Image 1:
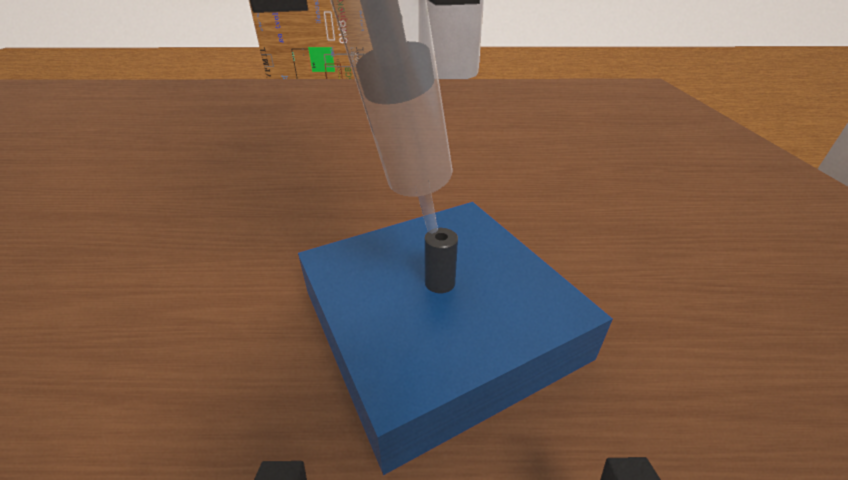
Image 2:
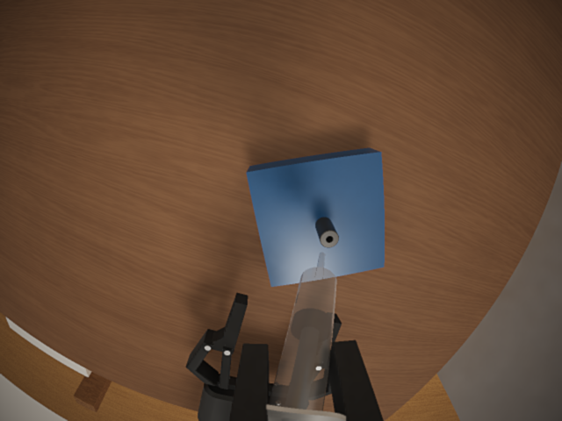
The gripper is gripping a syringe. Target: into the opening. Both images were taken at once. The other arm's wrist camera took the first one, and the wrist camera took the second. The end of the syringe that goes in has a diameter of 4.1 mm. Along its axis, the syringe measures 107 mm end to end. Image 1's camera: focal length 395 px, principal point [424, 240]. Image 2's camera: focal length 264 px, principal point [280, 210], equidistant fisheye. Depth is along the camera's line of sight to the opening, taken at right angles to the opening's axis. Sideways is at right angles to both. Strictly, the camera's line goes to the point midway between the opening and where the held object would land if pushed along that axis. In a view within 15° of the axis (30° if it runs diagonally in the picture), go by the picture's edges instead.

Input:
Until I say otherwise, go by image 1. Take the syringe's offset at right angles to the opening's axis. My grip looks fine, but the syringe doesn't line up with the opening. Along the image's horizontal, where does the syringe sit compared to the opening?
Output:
To the left of it.
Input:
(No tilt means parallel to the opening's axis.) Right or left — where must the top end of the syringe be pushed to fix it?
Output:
It must be pushed to the right.
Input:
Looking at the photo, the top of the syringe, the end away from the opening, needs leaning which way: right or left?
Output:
right
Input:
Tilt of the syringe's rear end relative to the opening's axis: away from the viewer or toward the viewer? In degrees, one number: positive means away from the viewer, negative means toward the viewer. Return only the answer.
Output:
-12
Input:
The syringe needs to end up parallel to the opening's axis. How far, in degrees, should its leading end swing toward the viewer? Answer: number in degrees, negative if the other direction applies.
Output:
12
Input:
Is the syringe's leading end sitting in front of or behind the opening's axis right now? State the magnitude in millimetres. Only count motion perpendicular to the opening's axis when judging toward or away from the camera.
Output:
6.9 mm in front
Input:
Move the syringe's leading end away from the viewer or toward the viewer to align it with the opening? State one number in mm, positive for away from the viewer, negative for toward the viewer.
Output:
6.9
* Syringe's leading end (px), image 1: [432, 229]
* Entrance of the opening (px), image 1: [441, 236]
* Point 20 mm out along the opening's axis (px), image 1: [443, 183]
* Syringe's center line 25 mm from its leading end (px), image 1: [417, 165]
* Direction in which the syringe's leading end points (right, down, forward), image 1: [0.17, 0.66, 0.73]
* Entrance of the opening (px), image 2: [329, 239]
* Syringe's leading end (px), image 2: [322, 254]
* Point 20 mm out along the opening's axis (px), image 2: [336, 256]
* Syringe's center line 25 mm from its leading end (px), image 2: [317, 285]
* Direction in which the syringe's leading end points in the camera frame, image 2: [0.21, -0.45, 0.87]
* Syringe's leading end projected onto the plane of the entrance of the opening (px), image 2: [320, 247]
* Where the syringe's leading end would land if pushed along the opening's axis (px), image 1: [432, 249]
